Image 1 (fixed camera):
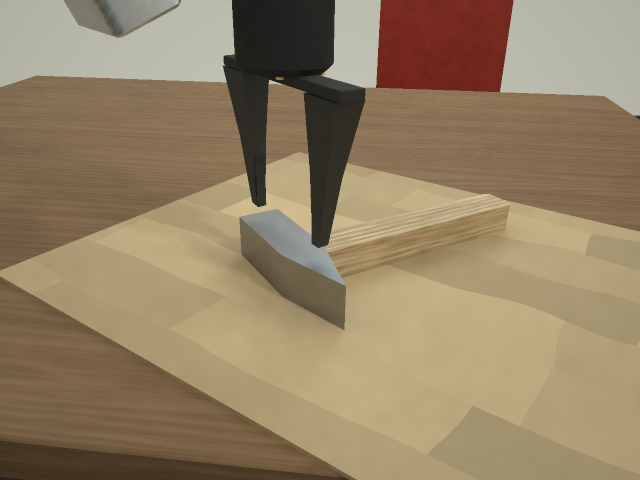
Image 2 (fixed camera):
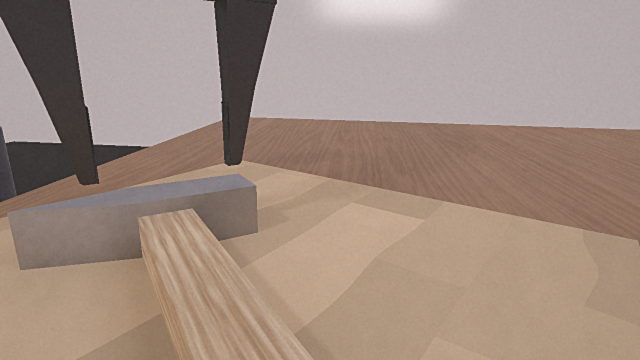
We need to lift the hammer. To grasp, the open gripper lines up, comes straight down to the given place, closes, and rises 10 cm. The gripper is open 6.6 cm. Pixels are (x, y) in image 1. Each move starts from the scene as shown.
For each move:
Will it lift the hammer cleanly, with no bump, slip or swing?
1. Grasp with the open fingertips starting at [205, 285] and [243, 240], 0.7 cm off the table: No.
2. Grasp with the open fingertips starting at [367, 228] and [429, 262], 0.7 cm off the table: No.
